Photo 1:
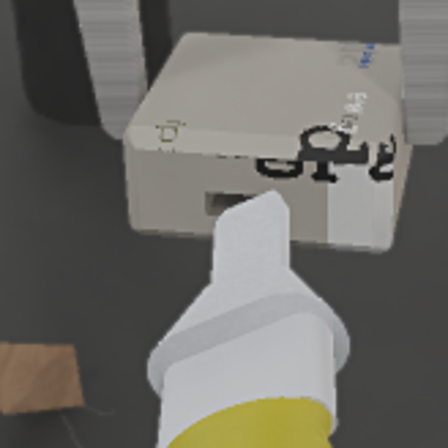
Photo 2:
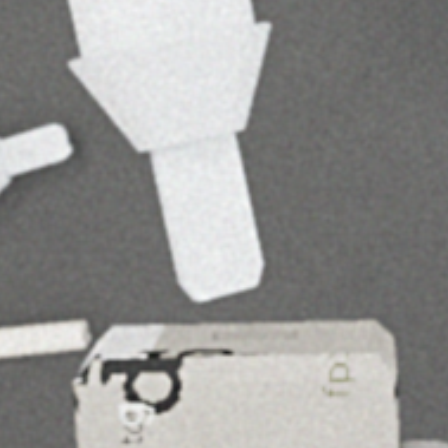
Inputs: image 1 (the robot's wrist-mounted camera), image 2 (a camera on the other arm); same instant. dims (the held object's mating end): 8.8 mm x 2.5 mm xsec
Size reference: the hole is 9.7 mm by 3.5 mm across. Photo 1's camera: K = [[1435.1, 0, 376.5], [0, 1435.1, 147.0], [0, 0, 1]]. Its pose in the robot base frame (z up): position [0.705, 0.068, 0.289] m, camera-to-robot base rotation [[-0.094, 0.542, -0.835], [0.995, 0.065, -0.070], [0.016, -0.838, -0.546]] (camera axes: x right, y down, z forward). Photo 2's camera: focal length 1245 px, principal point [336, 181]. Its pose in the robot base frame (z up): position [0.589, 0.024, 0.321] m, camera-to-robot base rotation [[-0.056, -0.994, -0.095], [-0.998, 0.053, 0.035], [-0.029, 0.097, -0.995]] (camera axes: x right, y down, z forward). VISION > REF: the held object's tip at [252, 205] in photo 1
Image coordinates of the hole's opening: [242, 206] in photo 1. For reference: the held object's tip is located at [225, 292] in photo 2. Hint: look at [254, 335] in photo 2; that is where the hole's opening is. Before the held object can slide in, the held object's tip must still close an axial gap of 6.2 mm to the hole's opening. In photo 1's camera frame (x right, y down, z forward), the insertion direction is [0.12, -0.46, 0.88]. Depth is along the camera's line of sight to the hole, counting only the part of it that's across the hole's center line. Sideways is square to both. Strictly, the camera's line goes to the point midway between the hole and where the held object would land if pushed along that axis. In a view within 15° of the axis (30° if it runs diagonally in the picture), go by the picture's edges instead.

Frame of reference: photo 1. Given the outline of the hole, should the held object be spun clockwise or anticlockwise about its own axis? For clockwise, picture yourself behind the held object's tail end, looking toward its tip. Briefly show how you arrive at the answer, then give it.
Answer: Across its tip, its midline runs from [228, 216] to [277, 195]
Matched to the hole, that would run from [225, 206] to [280, 205]
So it's rolled about 26° anticlockwise
Answer: Clockwise

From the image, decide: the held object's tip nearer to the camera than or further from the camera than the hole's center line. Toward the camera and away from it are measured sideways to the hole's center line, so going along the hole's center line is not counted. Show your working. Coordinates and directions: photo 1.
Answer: Photo 1: tip at [252, 205], hole at [242, 206]
Photo 2: tip at [225, 292], hole at [254, 335]
Let g be the gap along the axis, d the offset away from photo 1's camera, and s the offset to the right in photo 1
s ≈ 1.1 mm
In photo 1 it looks -0.5 mm out along the axis: 0.54 g + 0.84 d = -0.5
In photo 2 it looks 4.8 mm out along the axis: 0.95 g + 0.27 d + 0.13 s = 4.8
Solving: g = 6.2 mm, d = -4.6 mm
Answer: Nearer

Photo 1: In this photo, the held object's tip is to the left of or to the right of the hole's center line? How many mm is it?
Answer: Right, 1.1 mm

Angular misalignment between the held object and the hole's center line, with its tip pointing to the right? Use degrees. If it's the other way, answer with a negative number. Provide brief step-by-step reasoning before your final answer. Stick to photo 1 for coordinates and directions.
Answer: Tip at [252, 205]
30 mm back along its center line: [247, 374]
If it were straight, that would be at [195, 350]
The difference has a component of 57.9 px to the right
At about 9.64 px/mm, that's 57.9 / 9.64 = 6.0 mm
Its tail end leans asin(6.0 / 30) = 12° that way, so its tip points to the left
Answer: -12
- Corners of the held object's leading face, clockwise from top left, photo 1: [224, 210], [273, 189], [280, 201], [232, 221]
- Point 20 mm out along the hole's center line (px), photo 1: [207, 293]
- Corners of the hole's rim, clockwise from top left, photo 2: [213, 331], [298, 329], [297, 339], [209, 341]
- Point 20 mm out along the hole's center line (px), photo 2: [247, 161]
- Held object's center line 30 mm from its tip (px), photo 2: [166, 21]
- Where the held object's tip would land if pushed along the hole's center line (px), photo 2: [227, 346]
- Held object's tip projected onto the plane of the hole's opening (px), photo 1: [262, 181]

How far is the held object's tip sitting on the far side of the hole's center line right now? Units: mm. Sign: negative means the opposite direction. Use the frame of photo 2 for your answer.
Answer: -3.6

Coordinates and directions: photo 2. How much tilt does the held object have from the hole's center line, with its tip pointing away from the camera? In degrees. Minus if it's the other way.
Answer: -7

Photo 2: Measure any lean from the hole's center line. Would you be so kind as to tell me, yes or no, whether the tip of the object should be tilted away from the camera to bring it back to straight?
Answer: Yes
